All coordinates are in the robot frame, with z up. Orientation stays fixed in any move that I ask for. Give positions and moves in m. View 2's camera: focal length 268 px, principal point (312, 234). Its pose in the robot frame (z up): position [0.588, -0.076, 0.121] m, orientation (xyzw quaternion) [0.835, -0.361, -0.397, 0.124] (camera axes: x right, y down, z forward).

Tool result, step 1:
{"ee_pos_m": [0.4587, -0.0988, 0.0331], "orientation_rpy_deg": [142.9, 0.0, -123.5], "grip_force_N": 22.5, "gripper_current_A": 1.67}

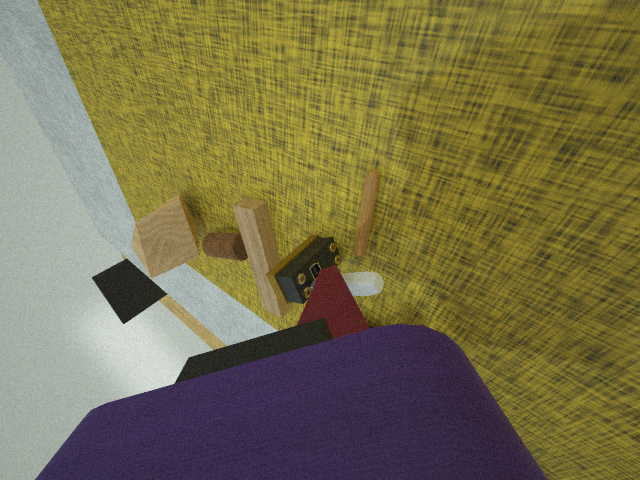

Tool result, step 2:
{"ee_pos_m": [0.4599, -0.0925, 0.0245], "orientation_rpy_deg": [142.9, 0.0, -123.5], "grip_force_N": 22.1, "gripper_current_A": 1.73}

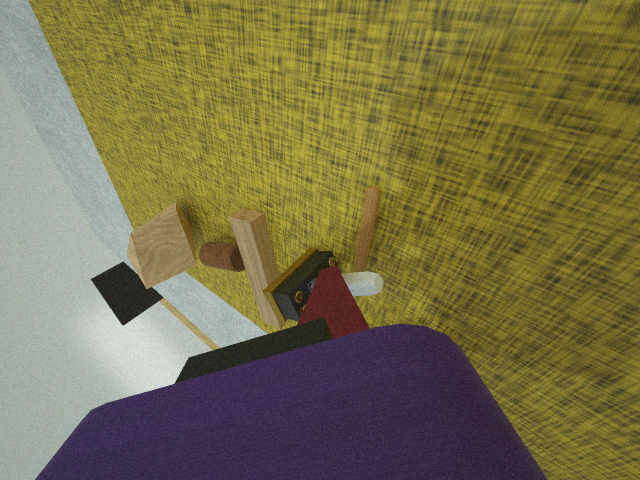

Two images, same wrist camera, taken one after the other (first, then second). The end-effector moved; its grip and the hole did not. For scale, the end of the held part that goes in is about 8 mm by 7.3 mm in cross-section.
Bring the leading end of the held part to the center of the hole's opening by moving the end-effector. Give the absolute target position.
[0.4592, -0.0922, 0.0246]

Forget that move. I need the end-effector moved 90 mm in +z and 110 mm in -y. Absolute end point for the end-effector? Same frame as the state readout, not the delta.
[0.4599, -0.2025, 0.1145]

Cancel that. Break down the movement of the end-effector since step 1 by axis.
[0.0012, 0.0063, -0.0086]

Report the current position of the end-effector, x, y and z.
[0.4599, -0.0925, 0.0245]
